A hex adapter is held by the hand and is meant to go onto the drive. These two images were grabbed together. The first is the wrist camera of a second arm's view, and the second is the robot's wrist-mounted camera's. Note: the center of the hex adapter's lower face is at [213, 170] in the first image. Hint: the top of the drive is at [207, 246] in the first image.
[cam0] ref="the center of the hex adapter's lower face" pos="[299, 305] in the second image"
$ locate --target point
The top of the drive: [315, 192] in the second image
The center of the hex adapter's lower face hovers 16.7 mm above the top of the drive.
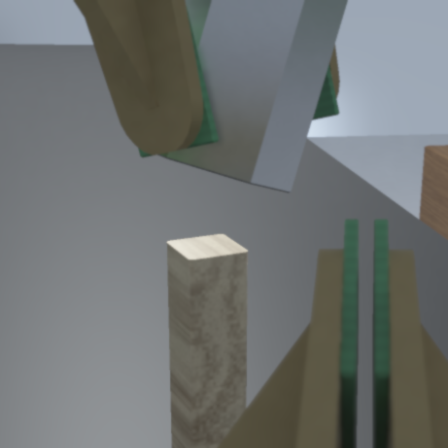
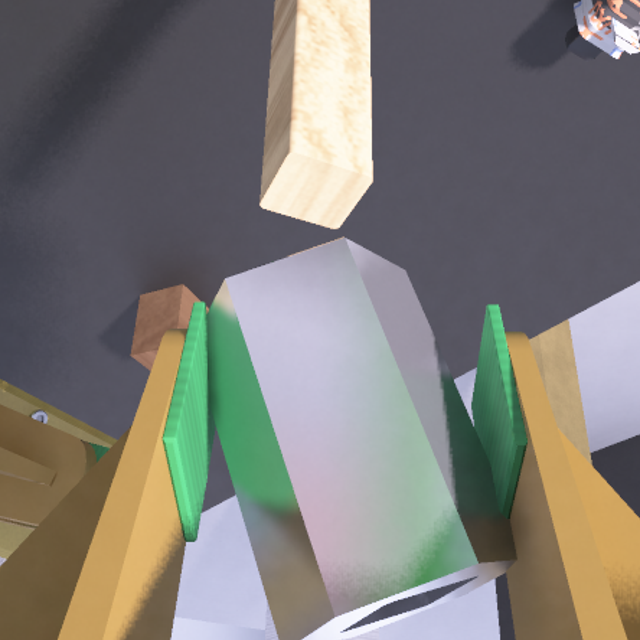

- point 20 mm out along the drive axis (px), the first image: [206, 149]
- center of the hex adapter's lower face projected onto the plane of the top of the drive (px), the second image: [302, 209]
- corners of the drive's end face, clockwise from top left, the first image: [165, 241], [222, 233], [249, 251], [189, 260]
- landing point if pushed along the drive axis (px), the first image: [214, 252]
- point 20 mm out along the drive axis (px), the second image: [311, 311]
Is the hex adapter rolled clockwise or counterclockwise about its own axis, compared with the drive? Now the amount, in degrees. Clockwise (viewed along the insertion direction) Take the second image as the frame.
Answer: counterclockwise, 0.5°
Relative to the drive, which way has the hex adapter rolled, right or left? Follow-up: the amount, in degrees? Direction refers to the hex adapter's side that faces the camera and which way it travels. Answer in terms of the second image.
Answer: left, 0.5°
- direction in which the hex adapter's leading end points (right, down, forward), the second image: [-0.33, -0.85, 0.41]
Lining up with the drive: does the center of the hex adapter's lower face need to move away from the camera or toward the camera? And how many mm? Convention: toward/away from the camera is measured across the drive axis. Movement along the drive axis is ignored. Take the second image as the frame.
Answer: toward, 3.7 mm
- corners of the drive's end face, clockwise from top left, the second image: [289, 150], [375, 178], [337, 230], [257, 206]
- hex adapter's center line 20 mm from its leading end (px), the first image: [243, 69]
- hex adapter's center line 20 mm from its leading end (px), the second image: [347, 437]
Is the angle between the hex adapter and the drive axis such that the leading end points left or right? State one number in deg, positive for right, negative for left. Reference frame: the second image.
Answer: -19.6
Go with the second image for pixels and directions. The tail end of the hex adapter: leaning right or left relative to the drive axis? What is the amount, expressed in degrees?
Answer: right, 19.6°
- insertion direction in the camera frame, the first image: [-0.05, 0.94, 0.33]
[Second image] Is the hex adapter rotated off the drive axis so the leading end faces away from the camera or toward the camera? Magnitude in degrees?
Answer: toward, 3.7°
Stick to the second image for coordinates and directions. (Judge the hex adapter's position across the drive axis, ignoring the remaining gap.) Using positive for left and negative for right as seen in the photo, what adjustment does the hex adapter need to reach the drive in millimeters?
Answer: -1.7 mm
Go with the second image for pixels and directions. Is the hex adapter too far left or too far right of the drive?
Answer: left
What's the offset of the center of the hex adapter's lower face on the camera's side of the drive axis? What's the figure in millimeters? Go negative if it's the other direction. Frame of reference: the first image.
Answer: 3.8
